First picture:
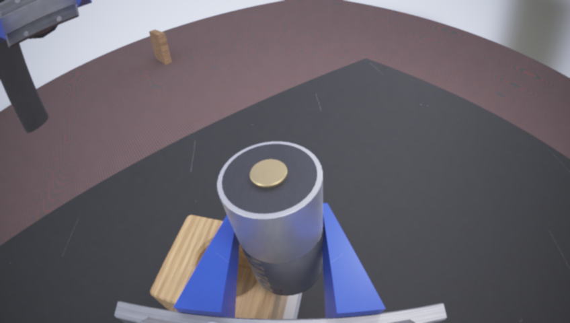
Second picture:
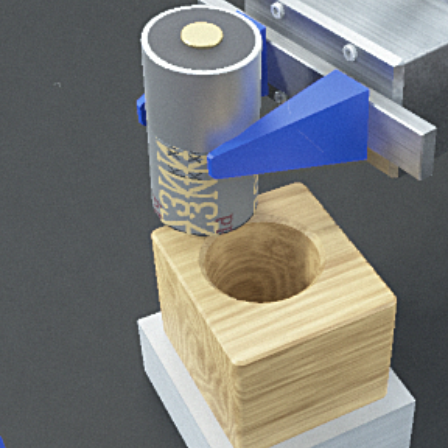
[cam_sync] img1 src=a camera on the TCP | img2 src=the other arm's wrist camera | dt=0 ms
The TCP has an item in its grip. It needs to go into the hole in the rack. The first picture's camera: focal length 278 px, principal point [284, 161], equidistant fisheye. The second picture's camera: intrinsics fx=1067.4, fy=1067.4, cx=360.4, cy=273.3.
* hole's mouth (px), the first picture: [227, 264]
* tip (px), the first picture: [287, 264]
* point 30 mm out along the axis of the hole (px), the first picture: [211, 230]
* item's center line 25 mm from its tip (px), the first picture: [281, 236]
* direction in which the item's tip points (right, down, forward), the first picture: [0.10, 0.73, 0.67]
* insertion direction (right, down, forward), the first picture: [0.06, 0.75, 0.66]
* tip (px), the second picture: [205, 200]
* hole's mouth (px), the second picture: [262, 256]
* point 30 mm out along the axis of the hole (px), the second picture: [260, 181]
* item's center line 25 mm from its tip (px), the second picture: [204, 139]
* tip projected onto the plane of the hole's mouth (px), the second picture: [205, 205]
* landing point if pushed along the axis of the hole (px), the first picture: [287, 265]

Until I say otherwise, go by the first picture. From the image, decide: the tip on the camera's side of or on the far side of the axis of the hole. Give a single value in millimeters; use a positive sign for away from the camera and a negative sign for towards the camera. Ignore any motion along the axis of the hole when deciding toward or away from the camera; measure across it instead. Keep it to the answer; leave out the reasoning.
-10.3

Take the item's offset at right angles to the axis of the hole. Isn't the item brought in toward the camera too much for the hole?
Yes
